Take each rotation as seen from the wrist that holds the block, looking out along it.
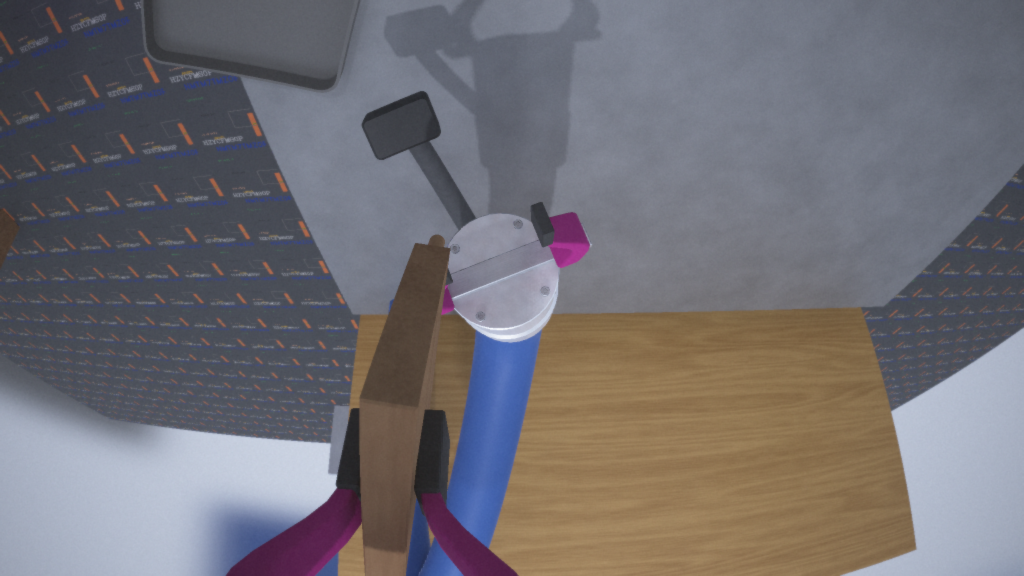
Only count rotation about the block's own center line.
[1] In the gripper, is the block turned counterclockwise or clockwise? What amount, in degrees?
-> 10° clockwise
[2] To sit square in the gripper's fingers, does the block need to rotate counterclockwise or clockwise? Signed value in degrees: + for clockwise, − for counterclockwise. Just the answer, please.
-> -10
